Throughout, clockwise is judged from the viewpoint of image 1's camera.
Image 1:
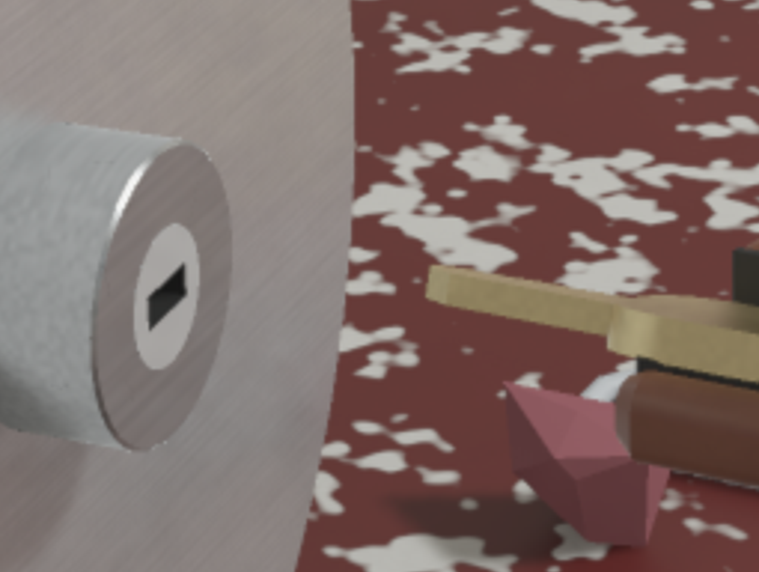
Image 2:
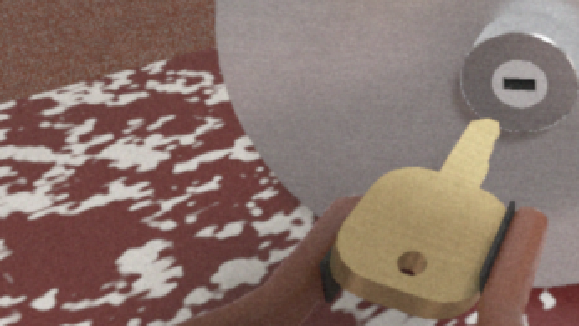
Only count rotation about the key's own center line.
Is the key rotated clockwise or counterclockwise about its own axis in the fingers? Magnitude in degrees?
22.3° clockwise

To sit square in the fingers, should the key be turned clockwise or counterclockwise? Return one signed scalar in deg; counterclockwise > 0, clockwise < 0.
22.3
